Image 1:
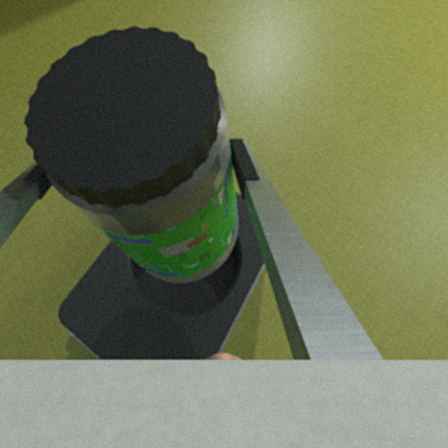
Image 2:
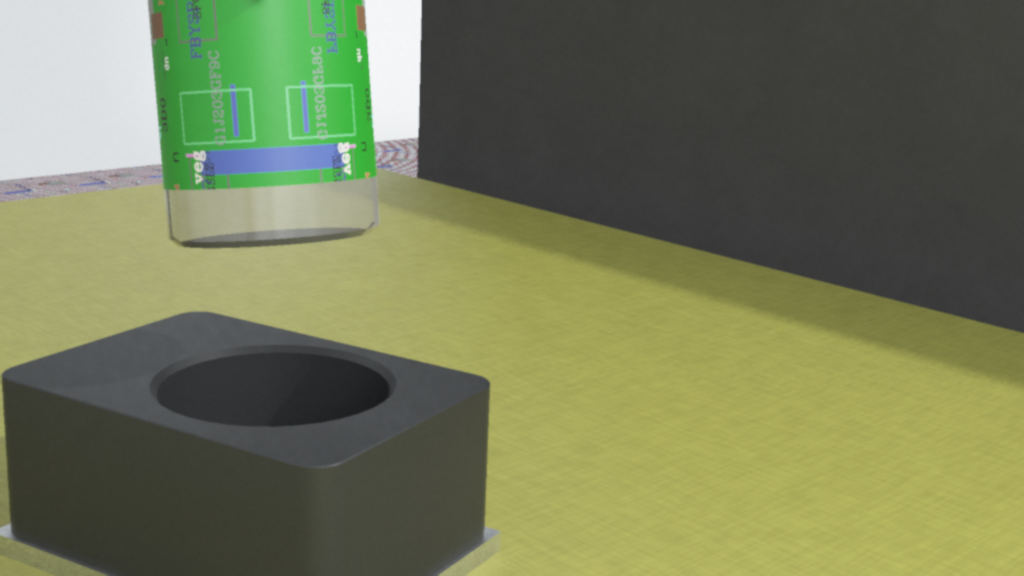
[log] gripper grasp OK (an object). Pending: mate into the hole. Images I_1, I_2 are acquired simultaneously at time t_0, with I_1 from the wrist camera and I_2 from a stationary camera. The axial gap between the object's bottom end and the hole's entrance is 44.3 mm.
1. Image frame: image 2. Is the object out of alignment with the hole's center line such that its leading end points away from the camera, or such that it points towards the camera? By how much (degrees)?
8.8 degrees towards
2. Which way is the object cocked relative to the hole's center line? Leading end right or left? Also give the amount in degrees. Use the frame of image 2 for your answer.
4.0 degrees right
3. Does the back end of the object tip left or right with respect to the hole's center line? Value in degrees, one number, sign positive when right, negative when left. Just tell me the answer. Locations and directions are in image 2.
-4.0
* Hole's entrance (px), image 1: [184, 250]
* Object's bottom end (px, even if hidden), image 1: [182, 222]
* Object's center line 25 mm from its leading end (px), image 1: [174, 206]
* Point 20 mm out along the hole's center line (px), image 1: [184, 239]
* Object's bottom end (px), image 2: [275, 237]
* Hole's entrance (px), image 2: [274, 382]
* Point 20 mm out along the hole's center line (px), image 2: [274, 318]
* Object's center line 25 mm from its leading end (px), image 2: [269, 151]
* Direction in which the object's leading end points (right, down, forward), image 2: [0.05, 0.99, 0.13]
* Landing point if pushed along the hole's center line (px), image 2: [276, 381]
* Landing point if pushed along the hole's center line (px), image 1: [183, 250]
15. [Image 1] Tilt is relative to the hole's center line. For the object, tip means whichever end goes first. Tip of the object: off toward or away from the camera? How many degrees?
Away, 4.8°
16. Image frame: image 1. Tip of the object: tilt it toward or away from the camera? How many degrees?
Toward, 4.8°
